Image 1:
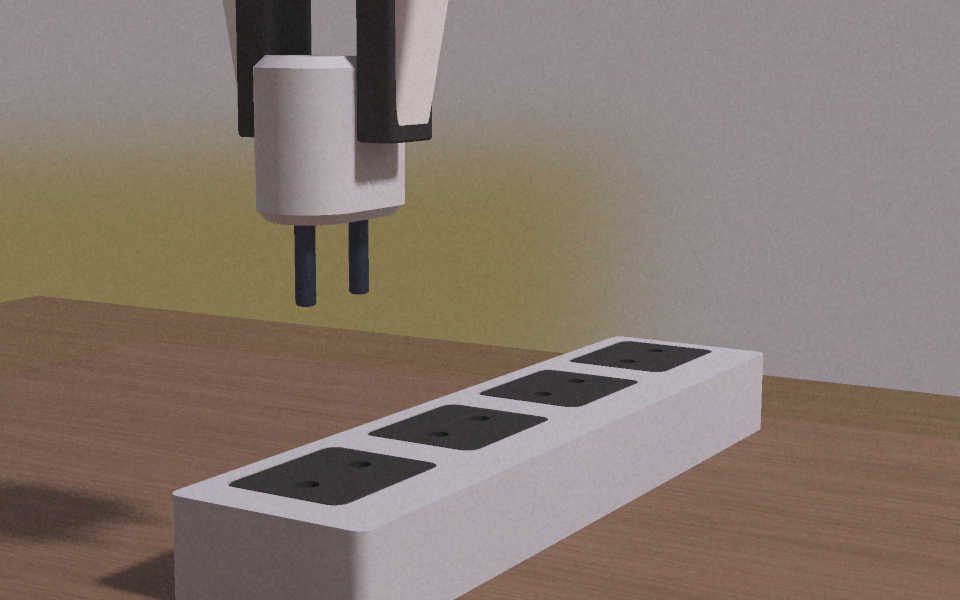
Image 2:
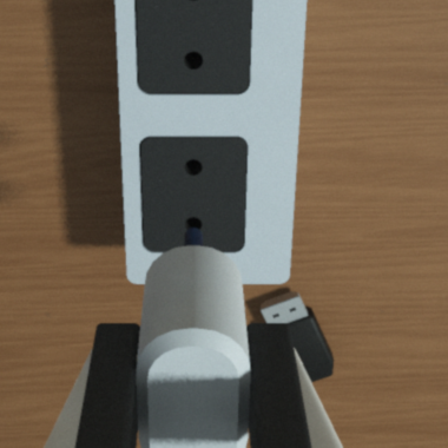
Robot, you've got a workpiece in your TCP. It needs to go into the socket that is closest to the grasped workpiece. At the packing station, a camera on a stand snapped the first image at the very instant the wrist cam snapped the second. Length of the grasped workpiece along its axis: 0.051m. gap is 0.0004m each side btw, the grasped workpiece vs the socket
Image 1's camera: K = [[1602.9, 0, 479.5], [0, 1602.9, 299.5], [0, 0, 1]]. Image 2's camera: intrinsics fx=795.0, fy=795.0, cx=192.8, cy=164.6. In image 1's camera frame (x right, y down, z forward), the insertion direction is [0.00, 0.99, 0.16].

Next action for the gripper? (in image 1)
It's lined up and straight, so push it straight in.
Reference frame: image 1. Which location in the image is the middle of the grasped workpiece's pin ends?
(333, 299)
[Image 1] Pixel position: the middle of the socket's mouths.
(334, 474)
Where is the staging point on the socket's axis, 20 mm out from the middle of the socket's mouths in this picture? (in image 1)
(333, 383)
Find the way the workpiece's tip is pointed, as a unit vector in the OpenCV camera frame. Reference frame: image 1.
[0.00, 0.99, 0.16]
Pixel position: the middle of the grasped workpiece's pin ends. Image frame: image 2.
(193, 267)
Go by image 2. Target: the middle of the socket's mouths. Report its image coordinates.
(193, 196)
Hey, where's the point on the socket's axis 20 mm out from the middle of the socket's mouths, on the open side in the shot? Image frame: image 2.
(193, 231)
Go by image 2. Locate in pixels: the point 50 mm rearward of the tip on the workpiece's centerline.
(193, 409)
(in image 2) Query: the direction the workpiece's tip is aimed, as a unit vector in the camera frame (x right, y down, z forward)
[0.00, -0.43, 0.90]
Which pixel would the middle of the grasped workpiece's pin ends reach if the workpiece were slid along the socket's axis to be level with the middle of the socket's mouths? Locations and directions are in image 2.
(193, 195)
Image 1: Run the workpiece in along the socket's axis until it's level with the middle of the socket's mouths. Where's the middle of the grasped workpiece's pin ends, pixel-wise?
(334, 473)
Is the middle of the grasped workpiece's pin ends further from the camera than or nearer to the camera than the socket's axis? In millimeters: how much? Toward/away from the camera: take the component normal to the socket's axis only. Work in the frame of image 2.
Nearer, 0.3 mm
